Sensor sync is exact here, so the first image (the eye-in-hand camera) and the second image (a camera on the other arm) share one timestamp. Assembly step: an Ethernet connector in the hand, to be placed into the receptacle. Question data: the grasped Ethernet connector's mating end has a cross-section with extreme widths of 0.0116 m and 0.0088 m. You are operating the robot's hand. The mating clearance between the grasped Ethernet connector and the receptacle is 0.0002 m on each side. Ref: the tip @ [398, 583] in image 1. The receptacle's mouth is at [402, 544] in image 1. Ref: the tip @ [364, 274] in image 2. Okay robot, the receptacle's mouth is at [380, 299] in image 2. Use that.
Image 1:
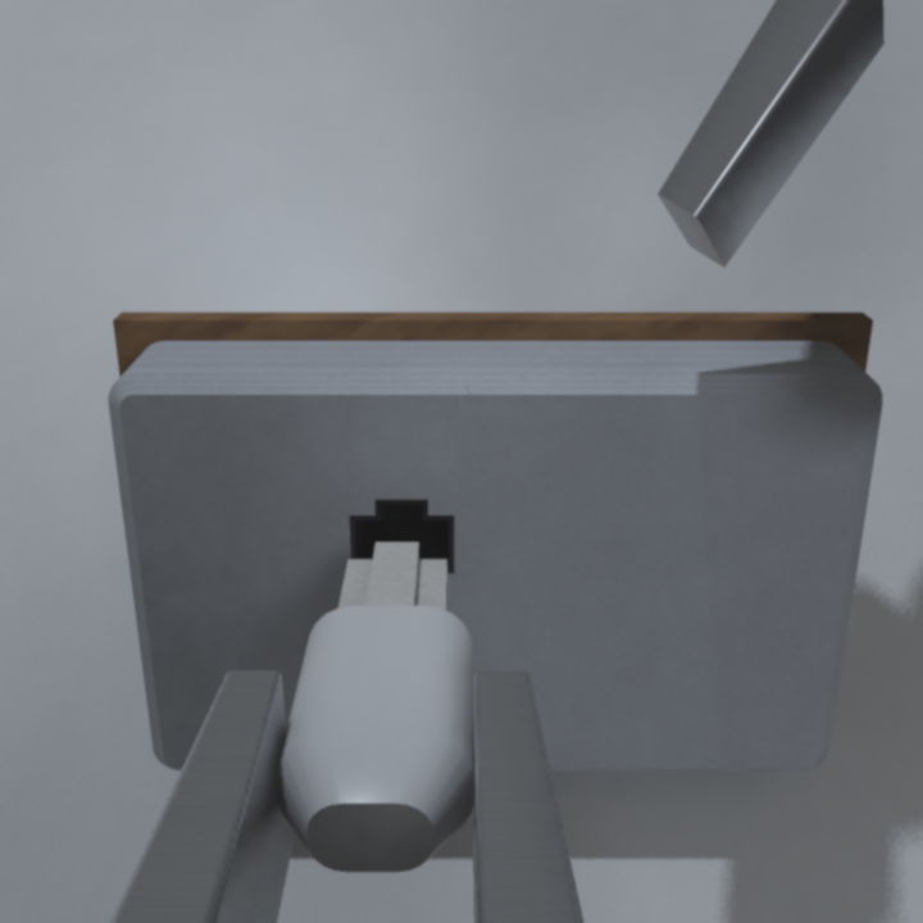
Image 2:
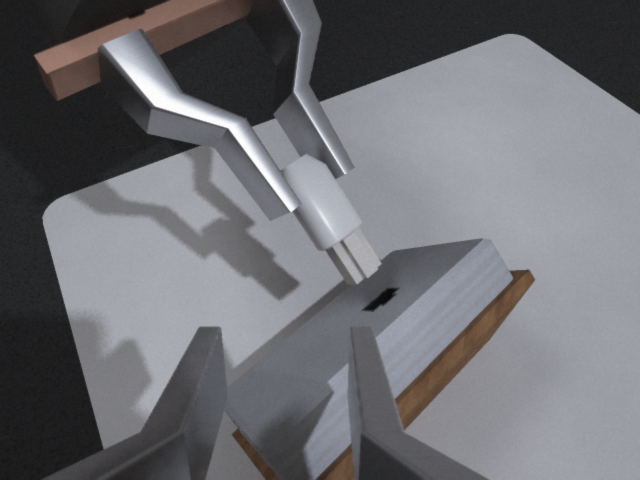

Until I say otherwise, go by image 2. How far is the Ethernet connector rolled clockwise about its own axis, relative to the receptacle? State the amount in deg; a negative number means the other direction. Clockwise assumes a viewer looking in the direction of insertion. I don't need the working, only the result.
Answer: 0
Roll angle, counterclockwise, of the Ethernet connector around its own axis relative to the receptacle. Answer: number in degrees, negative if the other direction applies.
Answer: 0
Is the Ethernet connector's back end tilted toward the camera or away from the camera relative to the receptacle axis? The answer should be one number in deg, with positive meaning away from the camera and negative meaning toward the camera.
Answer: 0
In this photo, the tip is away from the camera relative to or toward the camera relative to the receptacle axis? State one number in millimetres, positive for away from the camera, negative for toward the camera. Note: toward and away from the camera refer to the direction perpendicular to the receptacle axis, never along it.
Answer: 0.0
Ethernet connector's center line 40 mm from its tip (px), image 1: [373, 809]
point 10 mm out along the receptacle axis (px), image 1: [398, 582]
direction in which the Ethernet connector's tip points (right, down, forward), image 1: [0.00, -0.38, 0.92]
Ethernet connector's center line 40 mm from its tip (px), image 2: [298, 172]
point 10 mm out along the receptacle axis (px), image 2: [365, 274]
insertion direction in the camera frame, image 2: [0.54, 0.83, 0.15]
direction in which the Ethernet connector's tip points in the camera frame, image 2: [0.54, 0.83, 0.15]
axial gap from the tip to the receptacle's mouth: 10.1 mm
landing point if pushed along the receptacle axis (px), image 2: [380, 299]
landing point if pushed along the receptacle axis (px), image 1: [402, 544]
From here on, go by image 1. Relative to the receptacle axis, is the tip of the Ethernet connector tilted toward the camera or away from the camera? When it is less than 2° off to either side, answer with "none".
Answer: none
